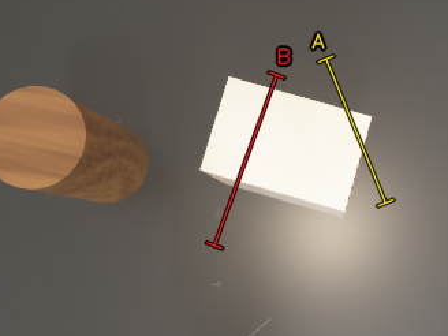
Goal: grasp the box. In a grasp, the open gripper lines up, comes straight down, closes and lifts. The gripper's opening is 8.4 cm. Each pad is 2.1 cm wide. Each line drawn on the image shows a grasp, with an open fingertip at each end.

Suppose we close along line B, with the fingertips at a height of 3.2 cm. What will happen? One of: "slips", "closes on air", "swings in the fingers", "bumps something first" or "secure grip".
secure grip
